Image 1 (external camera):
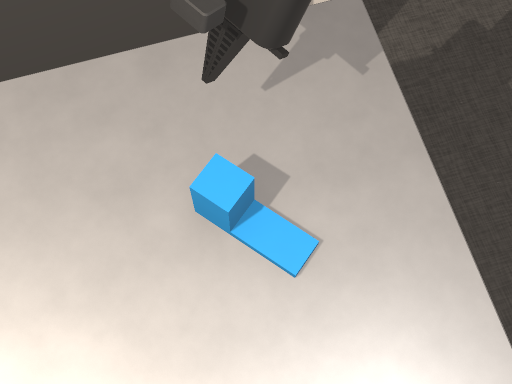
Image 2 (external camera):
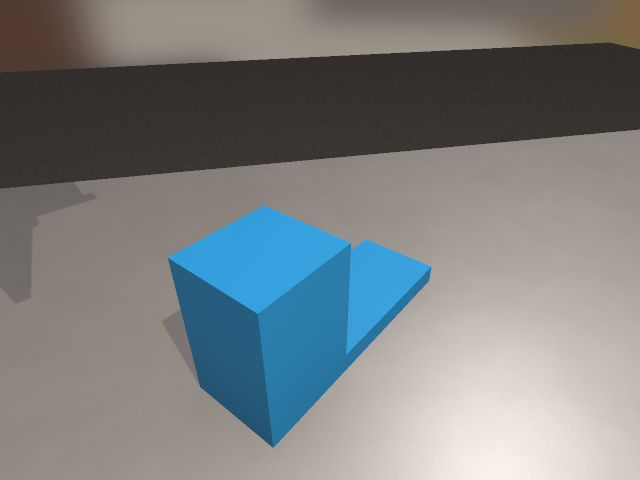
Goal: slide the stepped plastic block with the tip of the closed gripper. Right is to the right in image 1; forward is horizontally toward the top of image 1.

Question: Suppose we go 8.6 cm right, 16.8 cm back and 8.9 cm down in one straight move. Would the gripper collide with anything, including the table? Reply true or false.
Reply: true
